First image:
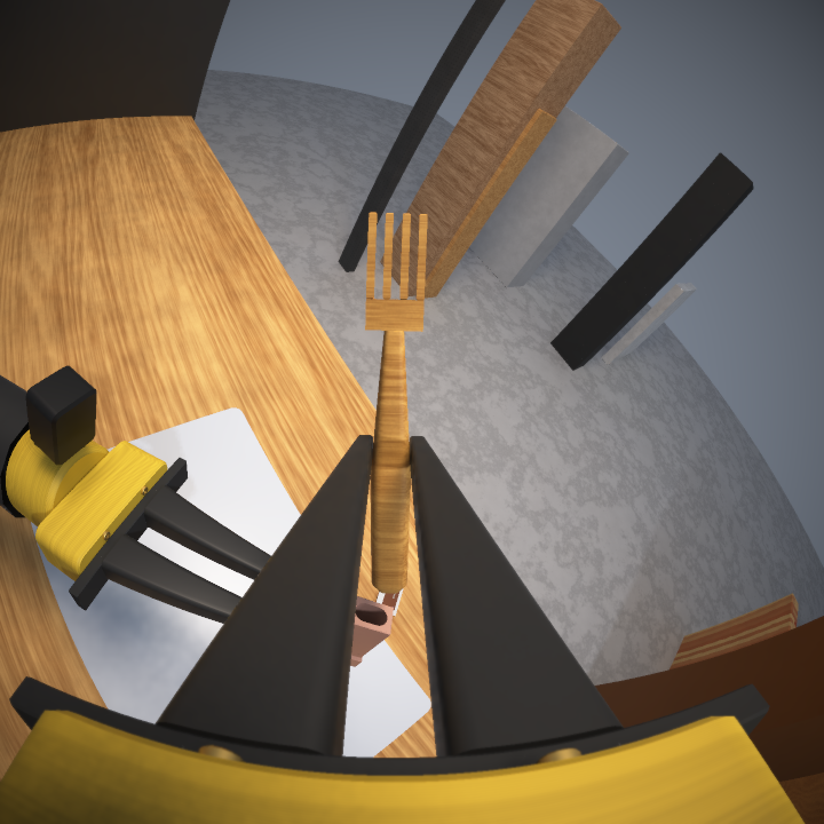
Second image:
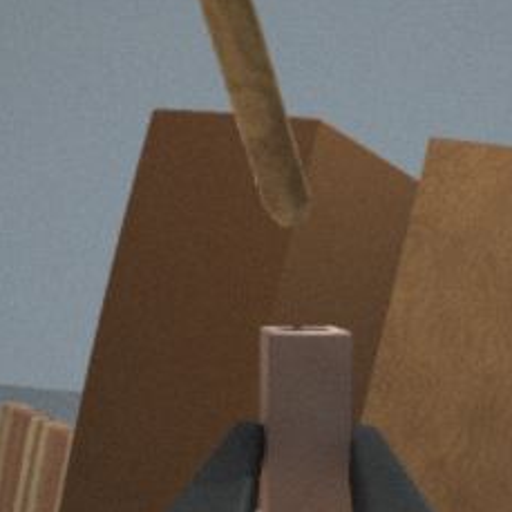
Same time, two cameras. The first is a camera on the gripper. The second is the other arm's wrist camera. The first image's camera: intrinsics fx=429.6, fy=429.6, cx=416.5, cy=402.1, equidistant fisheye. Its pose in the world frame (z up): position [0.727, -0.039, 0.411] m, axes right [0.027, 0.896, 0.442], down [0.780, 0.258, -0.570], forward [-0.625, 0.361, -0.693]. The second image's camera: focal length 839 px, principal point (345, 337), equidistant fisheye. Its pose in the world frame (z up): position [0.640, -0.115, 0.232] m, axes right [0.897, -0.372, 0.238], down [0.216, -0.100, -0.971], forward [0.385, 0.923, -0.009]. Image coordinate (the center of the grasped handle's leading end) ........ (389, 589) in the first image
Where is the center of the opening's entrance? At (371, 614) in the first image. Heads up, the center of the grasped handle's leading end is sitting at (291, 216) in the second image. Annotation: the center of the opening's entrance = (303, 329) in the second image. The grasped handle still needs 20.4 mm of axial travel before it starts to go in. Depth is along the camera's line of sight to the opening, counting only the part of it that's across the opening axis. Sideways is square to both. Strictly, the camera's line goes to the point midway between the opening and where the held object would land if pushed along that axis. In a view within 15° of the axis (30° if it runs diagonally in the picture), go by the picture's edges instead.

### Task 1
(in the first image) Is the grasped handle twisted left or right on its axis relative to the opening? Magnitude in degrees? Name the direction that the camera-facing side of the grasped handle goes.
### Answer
Right, 1.5°
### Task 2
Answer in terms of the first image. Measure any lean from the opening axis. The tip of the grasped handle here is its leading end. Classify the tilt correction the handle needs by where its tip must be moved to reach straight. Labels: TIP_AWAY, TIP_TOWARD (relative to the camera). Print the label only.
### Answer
TIP_AWAY
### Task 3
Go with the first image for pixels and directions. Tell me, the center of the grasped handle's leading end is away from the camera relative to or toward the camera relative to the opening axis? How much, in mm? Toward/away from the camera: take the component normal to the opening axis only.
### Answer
Away, 1.7 mm
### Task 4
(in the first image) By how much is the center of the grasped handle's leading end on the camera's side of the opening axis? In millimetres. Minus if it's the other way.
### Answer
-1.7
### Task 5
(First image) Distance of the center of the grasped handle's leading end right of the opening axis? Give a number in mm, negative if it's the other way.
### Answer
-2.2
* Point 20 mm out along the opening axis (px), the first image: (390, 596)
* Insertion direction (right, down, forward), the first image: [-0.46, 0.72, 0.52]
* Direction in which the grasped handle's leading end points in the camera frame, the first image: [-0.04, 0.97, 0.26]
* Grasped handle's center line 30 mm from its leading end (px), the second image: (244, 60)
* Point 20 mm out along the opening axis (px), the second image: (304, 219)
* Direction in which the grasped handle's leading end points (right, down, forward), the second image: [0.24, 0.82, 0.52]
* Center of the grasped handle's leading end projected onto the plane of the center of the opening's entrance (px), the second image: (289, 329)
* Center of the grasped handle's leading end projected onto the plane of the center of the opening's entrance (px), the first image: (370, 608)
